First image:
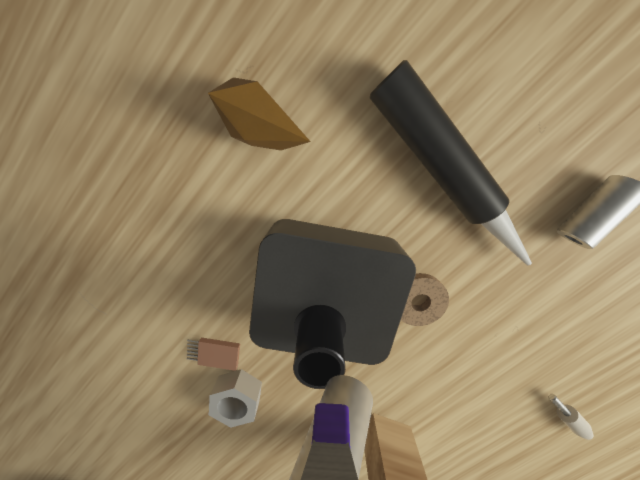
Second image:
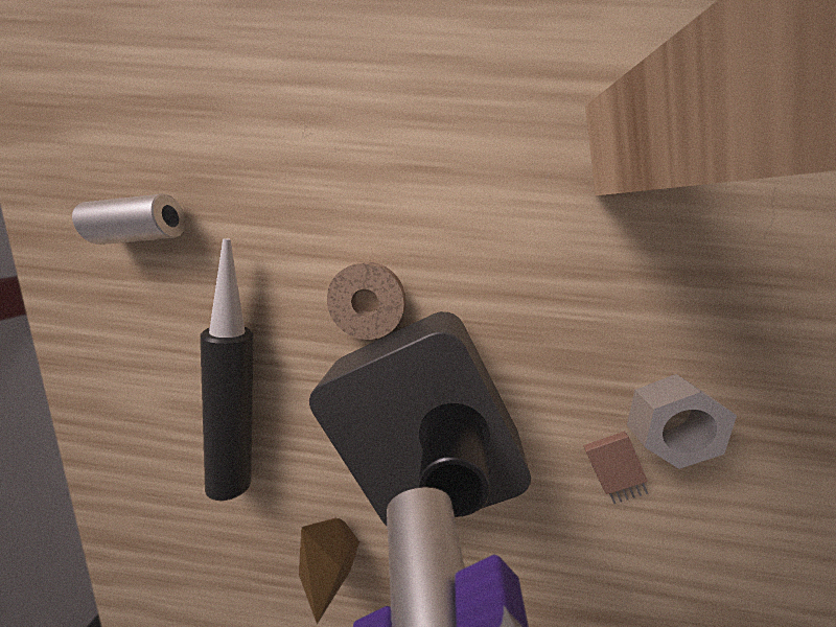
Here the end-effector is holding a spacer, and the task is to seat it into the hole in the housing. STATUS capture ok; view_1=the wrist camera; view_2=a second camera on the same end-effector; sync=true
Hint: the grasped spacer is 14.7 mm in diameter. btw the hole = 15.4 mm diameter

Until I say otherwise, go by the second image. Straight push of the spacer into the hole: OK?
No. Swing the spacer's back end 13° to the left and 15° nearer to the camera, pivoting on its tip. Move the spacer 8 mm to the right and 5 mm further from the camera. Then push it straight in.
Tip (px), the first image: (349, 394)
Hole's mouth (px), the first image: (319, 369)
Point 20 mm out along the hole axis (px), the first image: (318, 424)
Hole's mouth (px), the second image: (453, 489)
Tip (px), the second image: (419, 507)
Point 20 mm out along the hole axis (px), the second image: (453, 560)
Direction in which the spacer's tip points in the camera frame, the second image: [-0.12, -0.51, 0.85]
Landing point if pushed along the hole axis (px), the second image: (423, 469)
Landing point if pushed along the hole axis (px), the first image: (345, 363)
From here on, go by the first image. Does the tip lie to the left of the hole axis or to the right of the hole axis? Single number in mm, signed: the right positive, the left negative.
9
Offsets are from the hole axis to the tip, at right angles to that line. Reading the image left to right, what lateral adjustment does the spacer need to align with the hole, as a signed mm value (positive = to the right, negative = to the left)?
-9 mm
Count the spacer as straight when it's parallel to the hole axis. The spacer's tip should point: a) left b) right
a
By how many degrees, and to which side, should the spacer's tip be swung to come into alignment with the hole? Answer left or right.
19 degrees, left
